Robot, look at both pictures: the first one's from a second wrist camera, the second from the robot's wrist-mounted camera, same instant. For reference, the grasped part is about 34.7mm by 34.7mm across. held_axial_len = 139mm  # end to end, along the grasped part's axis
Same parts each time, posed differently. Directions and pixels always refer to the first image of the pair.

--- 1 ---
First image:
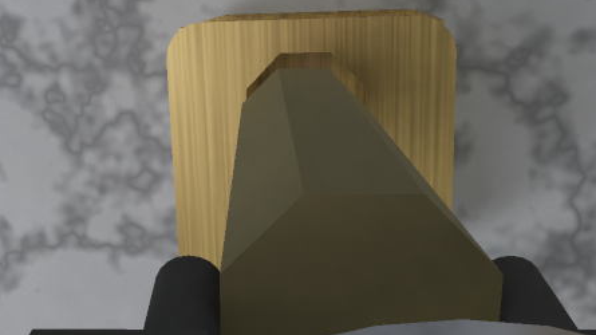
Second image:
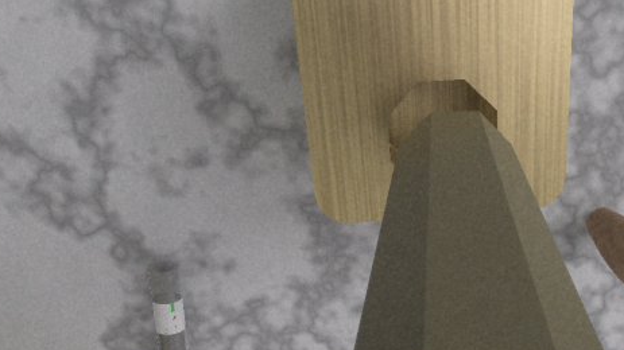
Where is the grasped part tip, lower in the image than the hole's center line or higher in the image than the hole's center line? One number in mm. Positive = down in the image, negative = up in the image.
-1.3
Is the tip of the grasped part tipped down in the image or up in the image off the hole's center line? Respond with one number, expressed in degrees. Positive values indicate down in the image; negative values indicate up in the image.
0
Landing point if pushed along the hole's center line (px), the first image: x=309, y=109
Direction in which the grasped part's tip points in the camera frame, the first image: [0.00, -0.27, 0.96]

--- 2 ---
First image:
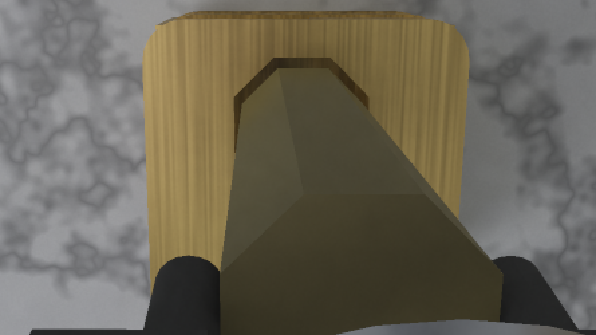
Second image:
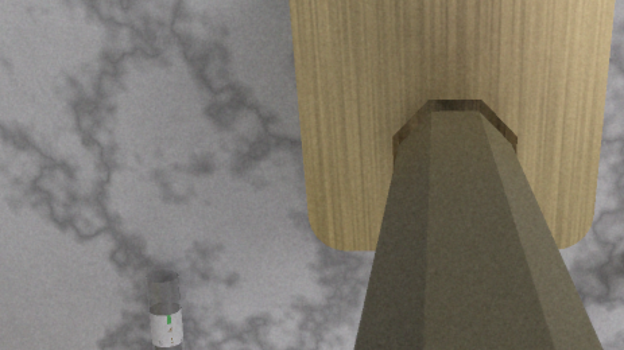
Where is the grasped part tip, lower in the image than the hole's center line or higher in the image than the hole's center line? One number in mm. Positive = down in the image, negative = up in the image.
0.0
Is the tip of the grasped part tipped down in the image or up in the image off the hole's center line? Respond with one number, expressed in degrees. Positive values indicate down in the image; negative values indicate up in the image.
0
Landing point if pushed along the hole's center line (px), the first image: x=301, y=125
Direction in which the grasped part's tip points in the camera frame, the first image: [0.00, -0.27, 0.96]

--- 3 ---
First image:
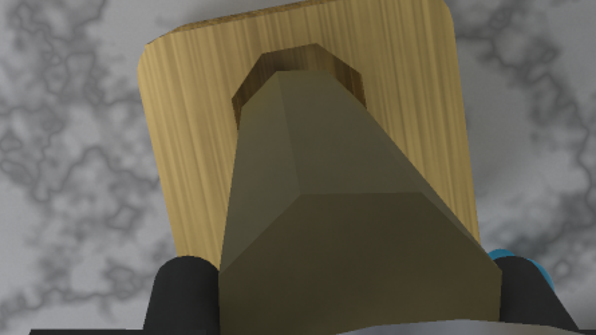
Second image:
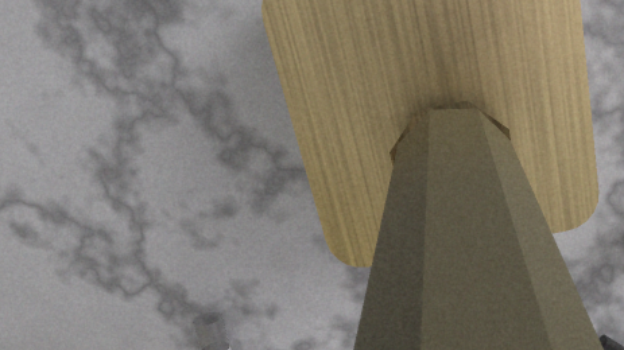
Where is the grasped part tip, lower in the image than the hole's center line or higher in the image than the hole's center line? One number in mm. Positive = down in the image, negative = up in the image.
3.1
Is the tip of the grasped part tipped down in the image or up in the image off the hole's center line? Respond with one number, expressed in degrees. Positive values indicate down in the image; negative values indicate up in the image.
0
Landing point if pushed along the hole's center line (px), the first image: x=300, y=123
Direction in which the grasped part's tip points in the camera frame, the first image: [0.00, -0.26, 0.96]

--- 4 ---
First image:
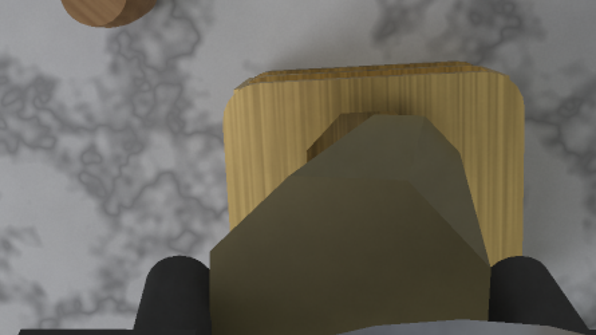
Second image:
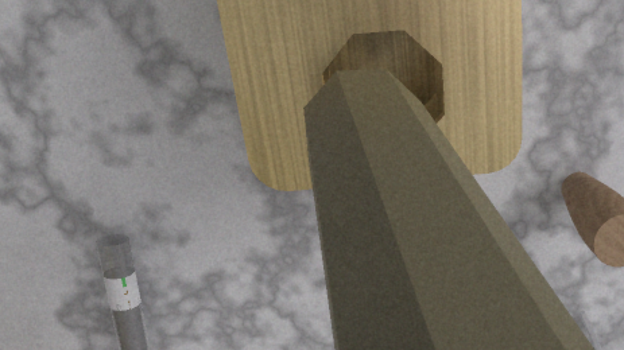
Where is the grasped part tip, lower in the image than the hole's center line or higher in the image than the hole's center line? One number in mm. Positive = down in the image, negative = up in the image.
-4.6
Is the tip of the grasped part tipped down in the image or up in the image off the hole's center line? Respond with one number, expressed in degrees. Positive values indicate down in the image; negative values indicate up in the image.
4
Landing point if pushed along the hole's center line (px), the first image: x=390, y=159
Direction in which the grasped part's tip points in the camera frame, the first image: [0.21, -0.16, 0.96]

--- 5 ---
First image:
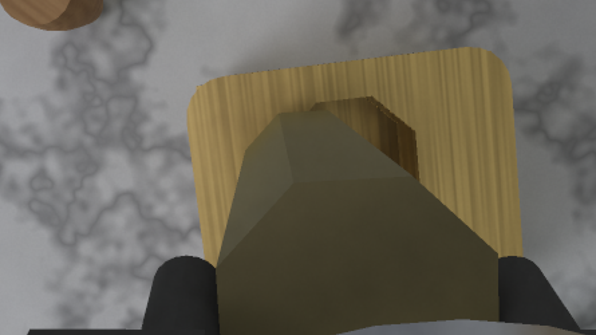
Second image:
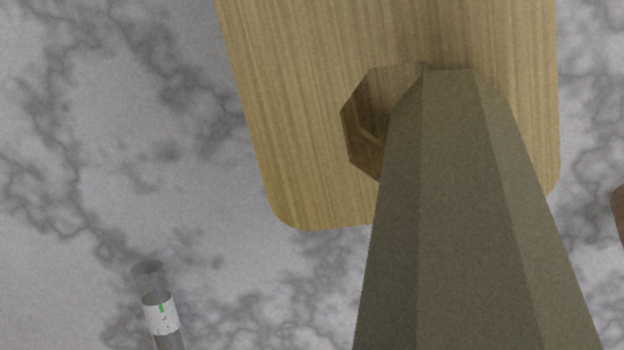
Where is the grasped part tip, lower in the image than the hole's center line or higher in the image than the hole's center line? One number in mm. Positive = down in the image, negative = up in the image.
1.1
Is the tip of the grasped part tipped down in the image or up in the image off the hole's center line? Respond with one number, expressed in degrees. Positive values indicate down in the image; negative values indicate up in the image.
0
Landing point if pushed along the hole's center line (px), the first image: x=305, y=170
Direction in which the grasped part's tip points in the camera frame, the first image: [0.01, -0.17, 0.98]
